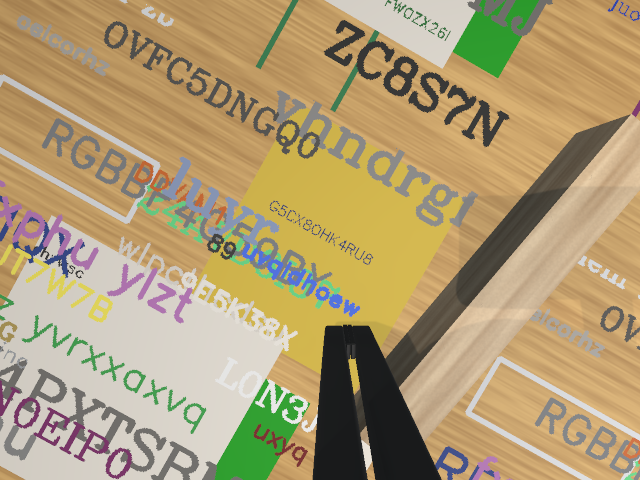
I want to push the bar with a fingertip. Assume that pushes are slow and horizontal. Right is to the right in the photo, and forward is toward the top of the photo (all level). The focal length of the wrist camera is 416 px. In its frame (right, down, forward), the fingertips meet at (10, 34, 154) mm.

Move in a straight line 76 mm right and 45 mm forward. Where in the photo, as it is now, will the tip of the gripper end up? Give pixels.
(556, 207)

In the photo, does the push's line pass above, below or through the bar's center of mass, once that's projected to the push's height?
Above it

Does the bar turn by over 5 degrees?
Yes.

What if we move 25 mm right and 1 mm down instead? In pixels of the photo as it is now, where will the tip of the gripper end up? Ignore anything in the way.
(414, 330)
